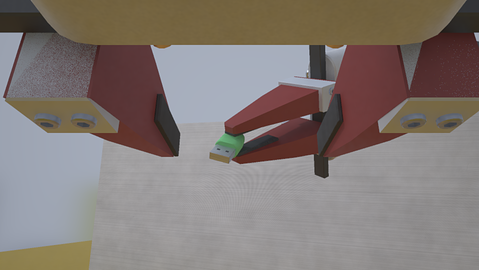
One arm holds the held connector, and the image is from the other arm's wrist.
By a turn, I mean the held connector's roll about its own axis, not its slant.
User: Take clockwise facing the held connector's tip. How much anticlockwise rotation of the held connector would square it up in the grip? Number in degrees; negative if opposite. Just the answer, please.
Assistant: 15.1

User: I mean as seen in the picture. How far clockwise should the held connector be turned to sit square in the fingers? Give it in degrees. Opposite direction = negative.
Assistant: -15.1

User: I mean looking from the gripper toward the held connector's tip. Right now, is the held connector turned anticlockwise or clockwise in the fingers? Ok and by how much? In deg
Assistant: 15.1° anticlockwise

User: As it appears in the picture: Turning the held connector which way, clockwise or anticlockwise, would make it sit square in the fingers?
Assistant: Anticlockwise
